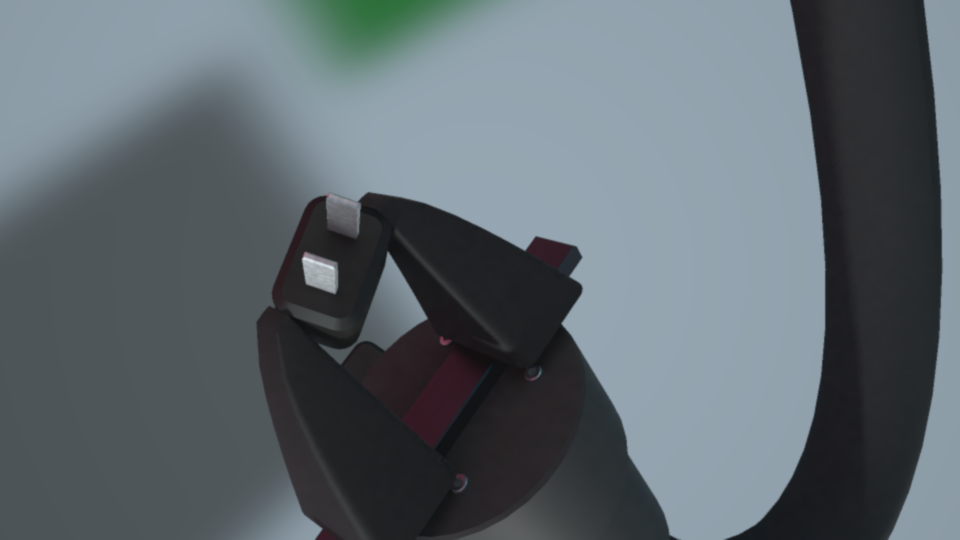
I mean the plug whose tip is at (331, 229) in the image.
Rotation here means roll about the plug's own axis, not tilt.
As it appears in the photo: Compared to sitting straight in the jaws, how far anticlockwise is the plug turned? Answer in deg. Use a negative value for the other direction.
18
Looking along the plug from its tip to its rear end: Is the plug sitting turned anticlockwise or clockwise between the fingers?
Anticlockwise
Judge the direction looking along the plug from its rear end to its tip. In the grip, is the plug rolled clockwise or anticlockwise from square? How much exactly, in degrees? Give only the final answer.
Clockwise, 18 degrees
